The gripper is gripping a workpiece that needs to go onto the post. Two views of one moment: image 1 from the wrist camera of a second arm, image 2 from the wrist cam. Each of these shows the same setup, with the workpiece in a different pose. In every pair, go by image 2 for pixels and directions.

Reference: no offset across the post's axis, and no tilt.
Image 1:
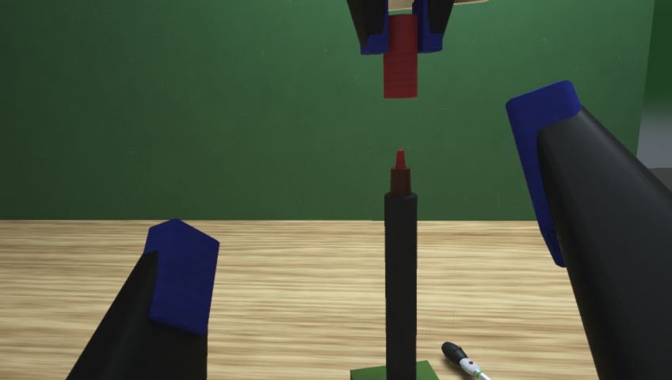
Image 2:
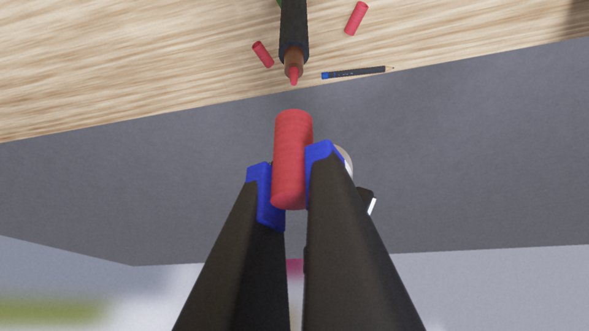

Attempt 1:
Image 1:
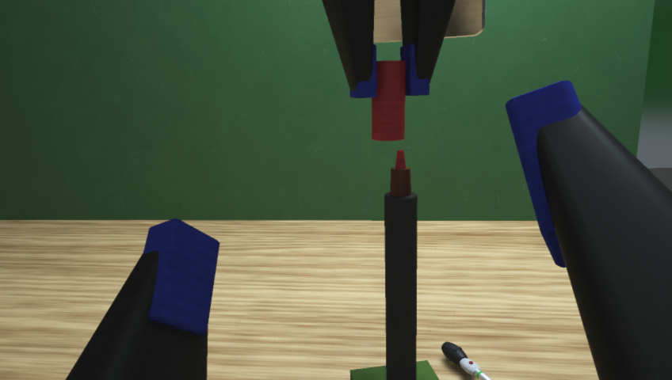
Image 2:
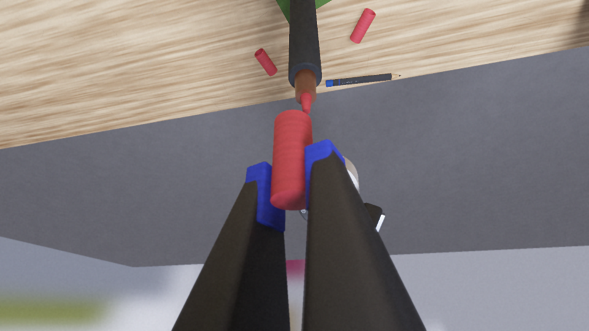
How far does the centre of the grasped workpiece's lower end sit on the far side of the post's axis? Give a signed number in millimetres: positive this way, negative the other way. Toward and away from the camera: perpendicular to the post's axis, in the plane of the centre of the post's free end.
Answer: 1

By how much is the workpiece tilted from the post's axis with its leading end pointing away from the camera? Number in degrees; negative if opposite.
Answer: 2

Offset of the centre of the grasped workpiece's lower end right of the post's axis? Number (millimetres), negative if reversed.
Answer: -5
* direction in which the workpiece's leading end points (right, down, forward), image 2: [-0.01, -0.83, 0.56]
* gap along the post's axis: 5 mm

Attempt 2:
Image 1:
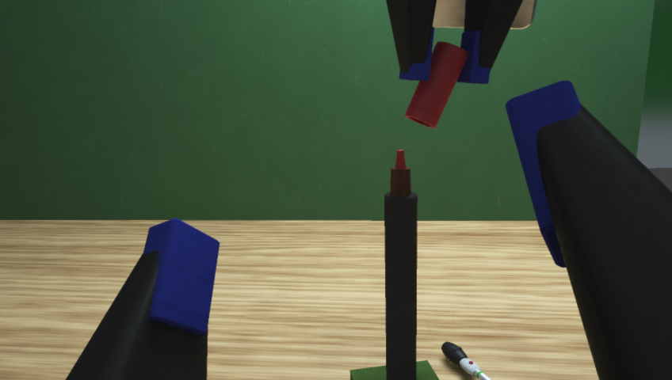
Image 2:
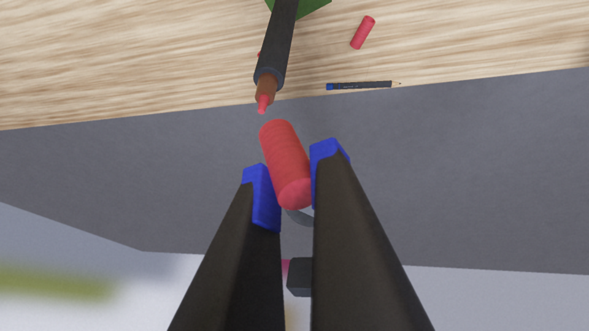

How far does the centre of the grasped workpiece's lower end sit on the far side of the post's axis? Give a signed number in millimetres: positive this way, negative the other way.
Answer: -2

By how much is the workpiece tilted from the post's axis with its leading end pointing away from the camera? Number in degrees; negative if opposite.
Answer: 19

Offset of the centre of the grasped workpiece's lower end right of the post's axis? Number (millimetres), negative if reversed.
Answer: 8
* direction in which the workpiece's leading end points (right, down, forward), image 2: [-0.28, -0.65, 0.70]
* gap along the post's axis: 12 mm

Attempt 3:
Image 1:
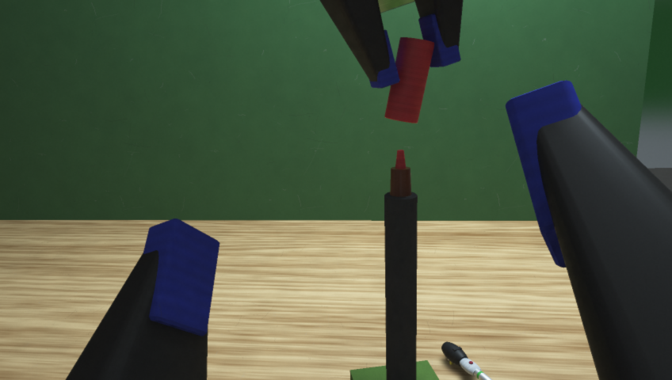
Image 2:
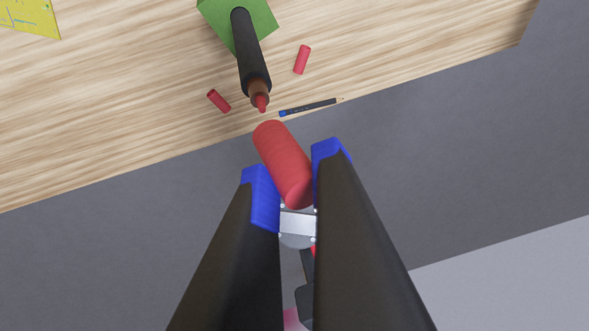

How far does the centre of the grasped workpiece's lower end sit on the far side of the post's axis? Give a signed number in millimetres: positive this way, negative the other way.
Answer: 2

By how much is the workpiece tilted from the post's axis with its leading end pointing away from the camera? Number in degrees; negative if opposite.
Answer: 2

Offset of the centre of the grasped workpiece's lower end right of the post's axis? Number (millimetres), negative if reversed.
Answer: 0
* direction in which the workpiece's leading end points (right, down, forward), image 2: [-0.41, -0.64, 0.65]
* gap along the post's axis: 13 mm

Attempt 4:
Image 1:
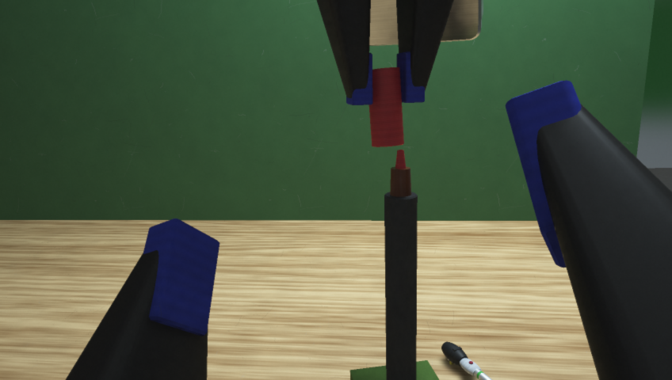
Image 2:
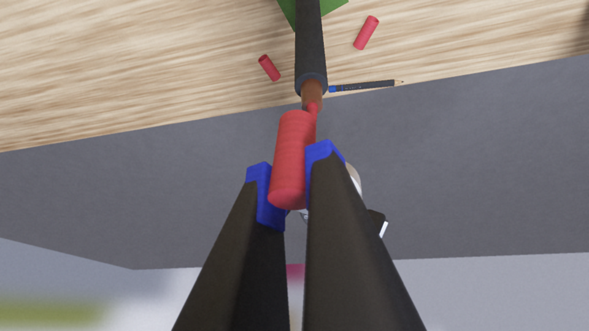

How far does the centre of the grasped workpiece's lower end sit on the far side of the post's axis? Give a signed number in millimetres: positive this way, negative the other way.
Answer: -1

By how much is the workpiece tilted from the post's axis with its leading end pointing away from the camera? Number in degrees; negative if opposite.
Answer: 2

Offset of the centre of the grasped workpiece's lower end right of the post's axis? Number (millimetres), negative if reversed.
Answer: -6
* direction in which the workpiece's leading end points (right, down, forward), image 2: [0.07, -0.82, 0.57]
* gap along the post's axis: 2 mm
